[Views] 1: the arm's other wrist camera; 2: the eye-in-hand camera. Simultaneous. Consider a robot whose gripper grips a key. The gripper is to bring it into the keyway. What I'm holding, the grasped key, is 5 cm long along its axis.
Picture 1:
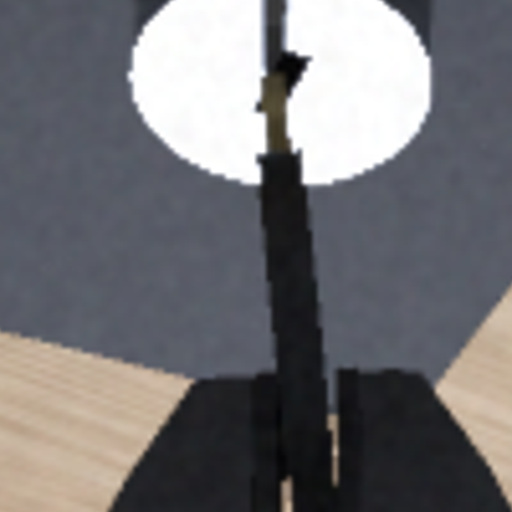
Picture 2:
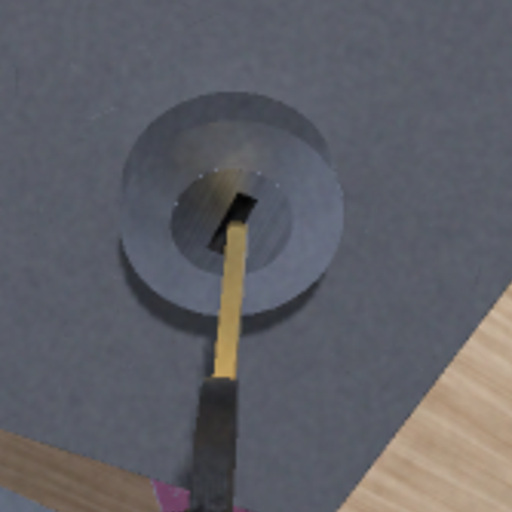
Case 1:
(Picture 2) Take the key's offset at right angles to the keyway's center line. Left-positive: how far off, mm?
-1 mm
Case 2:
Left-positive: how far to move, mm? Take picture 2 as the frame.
1 mm
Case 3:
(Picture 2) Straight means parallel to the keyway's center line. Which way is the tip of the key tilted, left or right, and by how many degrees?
Right, 7 degrees
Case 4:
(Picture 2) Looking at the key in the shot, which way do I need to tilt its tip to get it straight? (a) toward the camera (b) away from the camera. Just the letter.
b
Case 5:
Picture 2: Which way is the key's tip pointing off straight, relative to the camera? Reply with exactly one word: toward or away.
toward
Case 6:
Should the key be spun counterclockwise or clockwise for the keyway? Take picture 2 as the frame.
Clockwise
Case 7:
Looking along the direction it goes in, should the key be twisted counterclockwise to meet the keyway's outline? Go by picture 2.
No.
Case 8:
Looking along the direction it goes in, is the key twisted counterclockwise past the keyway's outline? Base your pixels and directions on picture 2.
Yes.
